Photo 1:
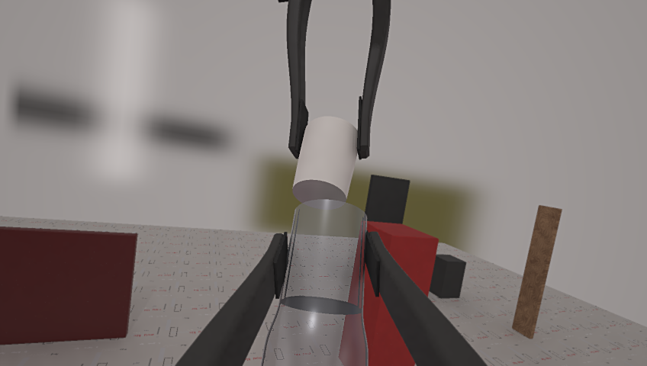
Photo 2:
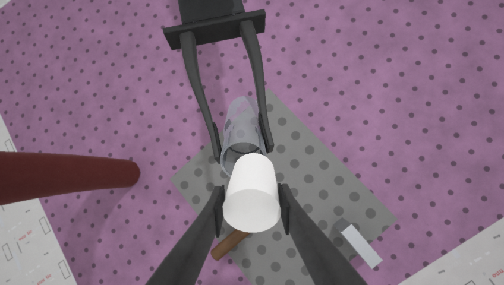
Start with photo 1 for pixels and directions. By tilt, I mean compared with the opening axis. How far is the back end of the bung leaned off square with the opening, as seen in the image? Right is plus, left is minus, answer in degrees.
4°

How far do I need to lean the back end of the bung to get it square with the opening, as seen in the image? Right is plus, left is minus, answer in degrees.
-4°

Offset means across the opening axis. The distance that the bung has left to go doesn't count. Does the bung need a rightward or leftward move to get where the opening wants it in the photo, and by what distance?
Rightward, 6.5 mm

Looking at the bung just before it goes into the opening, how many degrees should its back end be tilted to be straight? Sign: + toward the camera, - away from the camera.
+3°

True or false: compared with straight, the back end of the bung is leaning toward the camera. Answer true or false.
false

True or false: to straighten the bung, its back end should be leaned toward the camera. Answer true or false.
true

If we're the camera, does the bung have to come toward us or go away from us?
toward us

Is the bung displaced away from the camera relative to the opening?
Yes

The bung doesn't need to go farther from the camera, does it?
No, it doesn't.
